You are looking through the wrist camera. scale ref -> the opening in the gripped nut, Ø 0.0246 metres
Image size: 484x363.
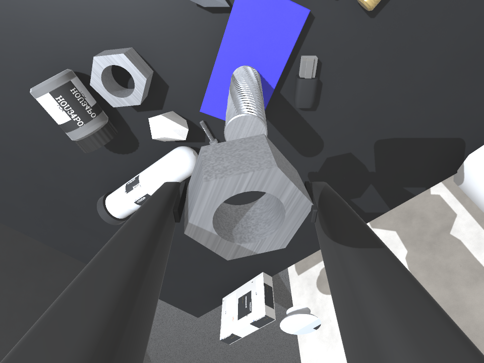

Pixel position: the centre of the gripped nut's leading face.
[241, 181]
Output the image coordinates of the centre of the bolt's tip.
[245, 134]
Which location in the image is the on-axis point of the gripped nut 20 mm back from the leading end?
[249, 218]
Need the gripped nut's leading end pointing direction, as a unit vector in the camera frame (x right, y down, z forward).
[-0.15, -0.61, 0.78]
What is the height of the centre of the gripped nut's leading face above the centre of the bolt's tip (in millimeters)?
47.2 mm
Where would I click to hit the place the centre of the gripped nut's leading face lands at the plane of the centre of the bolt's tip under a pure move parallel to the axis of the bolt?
[242, 127]
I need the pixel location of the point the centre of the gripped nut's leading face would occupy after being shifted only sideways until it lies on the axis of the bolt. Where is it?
[245, 190]
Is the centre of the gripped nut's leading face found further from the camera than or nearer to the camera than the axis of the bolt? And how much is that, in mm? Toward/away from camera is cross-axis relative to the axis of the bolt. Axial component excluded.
nearer, 4.1 mm
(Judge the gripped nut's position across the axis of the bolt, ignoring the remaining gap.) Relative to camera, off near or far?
Near
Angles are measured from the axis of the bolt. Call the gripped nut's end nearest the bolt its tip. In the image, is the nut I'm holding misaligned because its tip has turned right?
No
